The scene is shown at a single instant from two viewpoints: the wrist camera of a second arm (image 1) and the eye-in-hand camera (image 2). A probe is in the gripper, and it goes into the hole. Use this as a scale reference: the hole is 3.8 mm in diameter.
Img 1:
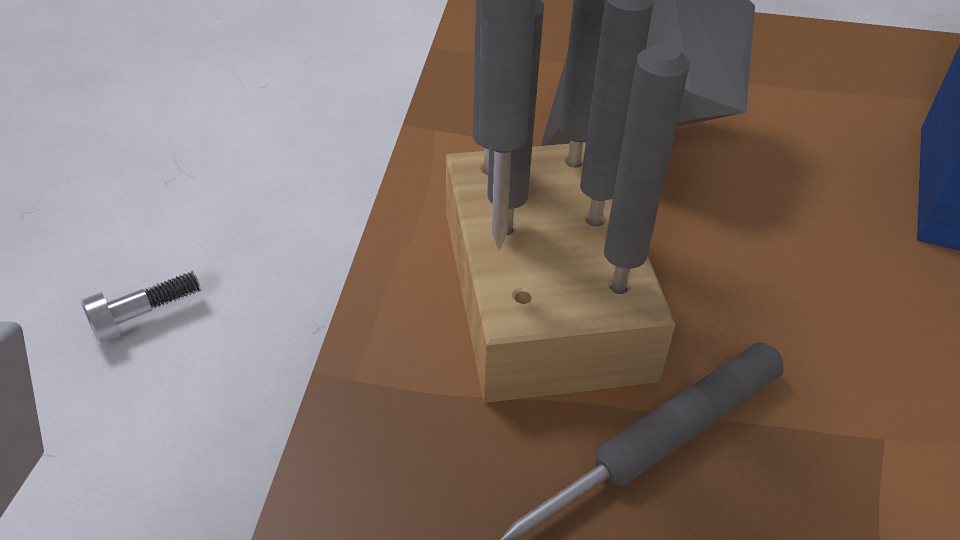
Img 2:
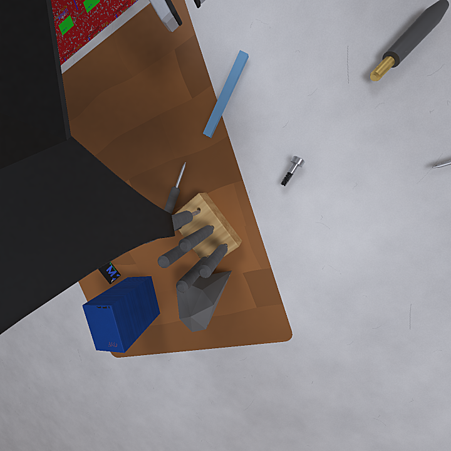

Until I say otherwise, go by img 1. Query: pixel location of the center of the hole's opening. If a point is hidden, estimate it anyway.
[523, 295]
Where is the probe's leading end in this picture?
[499, 249]
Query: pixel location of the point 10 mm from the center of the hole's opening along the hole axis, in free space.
[526, 264]
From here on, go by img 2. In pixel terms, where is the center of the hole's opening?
[198, 209]
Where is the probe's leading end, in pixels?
[200, 211]
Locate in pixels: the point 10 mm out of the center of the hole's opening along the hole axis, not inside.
[194, 210]
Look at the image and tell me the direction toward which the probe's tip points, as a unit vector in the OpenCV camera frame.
[0.22, -0.23, 0.95]
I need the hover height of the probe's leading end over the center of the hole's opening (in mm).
11.4
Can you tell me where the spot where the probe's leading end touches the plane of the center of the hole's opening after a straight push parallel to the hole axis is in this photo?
[204, 209]
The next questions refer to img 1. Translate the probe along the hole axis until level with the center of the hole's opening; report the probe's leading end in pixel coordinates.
[497, 285]
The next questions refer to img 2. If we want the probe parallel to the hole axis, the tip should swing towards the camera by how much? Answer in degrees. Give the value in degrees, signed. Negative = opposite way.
1
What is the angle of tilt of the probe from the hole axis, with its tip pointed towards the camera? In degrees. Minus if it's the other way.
-1
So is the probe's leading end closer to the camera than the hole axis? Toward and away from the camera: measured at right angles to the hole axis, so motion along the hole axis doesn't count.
yes
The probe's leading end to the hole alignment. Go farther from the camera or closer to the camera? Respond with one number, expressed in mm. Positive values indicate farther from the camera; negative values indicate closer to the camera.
6.3
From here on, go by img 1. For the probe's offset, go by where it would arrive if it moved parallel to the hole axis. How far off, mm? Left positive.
6.0 mm
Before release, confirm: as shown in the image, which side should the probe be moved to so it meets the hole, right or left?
Right
